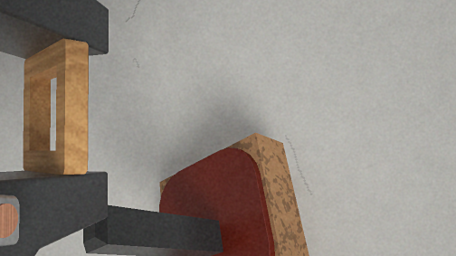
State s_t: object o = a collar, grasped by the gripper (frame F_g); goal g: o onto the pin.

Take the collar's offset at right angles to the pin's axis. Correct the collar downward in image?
Yes
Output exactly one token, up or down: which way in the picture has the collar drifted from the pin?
up
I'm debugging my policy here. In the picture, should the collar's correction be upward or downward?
Downward
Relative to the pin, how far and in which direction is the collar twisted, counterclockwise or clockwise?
It's twisted 23° clockwise.
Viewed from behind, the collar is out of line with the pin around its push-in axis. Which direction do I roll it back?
Counterclockwise
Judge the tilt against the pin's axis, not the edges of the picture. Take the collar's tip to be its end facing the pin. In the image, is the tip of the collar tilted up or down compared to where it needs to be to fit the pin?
up
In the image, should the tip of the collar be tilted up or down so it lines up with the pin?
down
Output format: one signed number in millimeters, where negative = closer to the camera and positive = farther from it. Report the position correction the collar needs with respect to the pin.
5.7
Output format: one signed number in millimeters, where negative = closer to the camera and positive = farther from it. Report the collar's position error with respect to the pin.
-5.7
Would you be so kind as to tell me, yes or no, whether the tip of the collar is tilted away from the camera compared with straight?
No
